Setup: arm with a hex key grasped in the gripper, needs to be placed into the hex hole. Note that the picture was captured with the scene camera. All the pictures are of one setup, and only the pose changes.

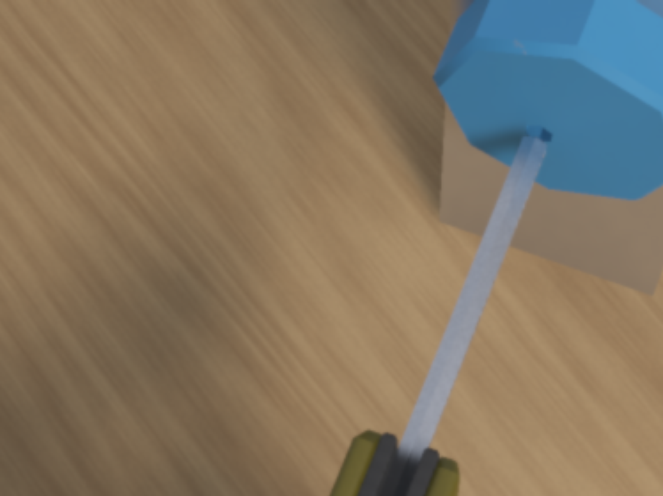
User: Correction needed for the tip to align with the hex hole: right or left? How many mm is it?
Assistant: 0.0 mm
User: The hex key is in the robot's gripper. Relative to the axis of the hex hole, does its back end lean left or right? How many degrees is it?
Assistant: 0.0°
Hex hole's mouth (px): (538, 133)
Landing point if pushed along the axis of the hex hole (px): (538, 133)

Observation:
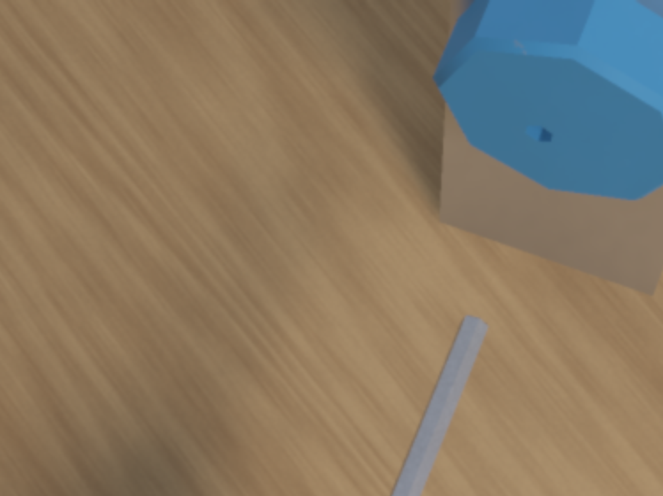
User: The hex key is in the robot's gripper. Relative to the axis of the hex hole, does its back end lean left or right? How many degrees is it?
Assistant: 0.5° left
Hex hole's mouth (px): (538, 133)
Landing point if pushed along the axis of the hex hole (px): (536, 167)

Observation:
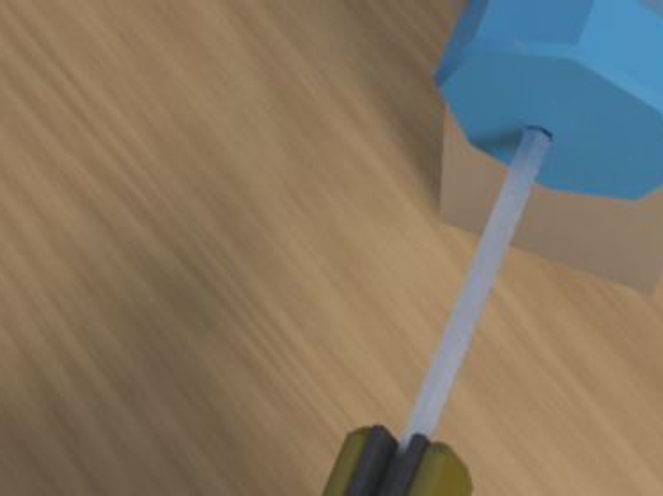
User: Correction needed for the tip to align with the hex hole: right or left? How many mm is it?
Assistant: 0.1 mm right
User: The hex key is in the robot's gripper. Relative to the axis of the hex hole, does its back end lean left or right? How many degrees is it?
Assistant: 0.1° left
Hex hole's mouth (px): (538, 133)
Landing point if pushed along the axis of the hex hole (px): (538, 133)

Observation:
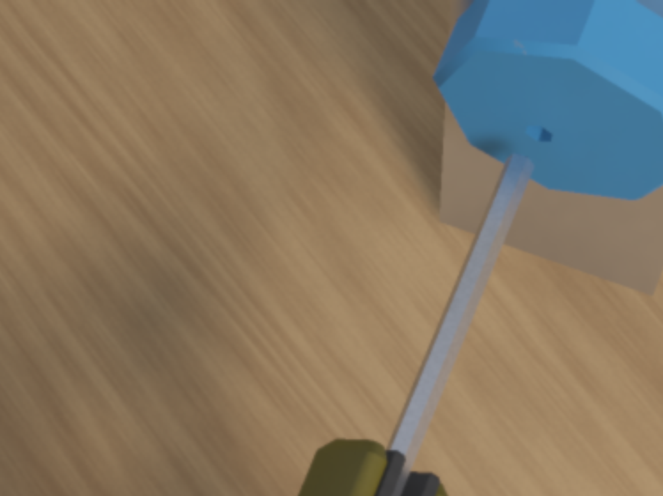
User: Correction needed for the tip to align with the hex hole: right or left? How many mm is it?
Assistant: 0.9 mm right
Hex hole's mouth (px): (538, 133)
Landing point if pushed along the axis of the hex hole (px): (530, 137)

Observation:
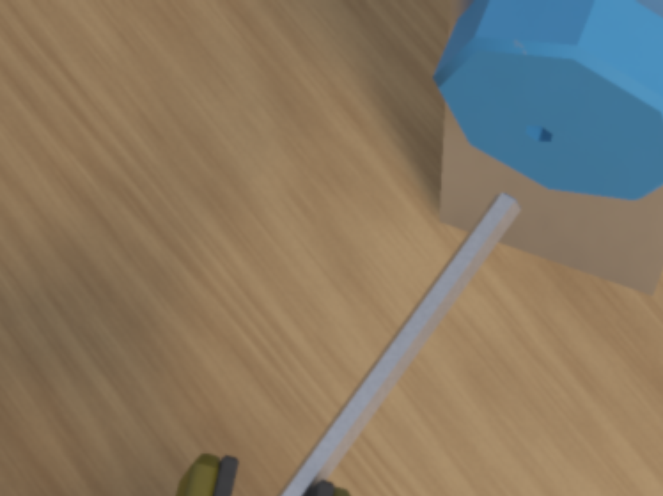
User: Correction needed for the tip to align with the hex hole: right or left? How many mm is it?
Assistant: 0.3 mm right
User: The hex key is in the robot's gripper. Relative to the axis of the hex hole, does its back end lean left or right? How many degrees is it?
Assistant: 13.2° left
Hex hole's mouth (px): (538, 133)
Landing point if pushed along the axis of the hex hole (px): (538, 127)

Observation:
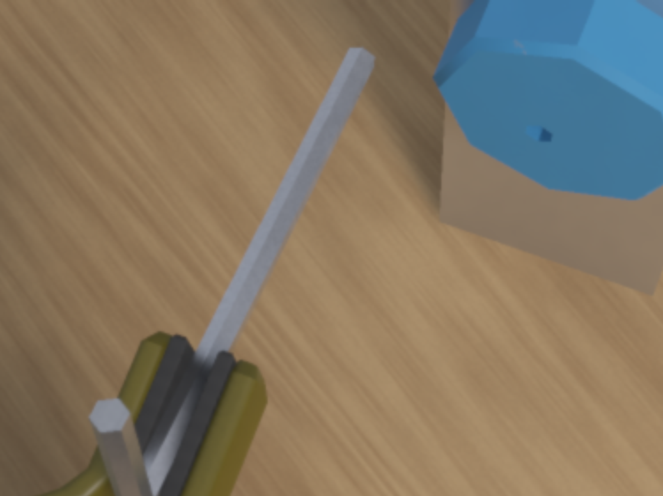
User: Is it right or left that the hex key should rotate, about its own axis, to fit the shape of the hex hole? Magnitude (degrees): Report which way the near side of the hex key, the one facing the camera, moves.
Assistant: 0.0°
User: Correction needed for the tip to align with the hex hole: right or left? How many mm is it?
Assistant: 25.8 mm right
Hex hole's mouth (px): (538, 133)
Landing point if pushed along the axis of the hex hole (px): (372, 33)
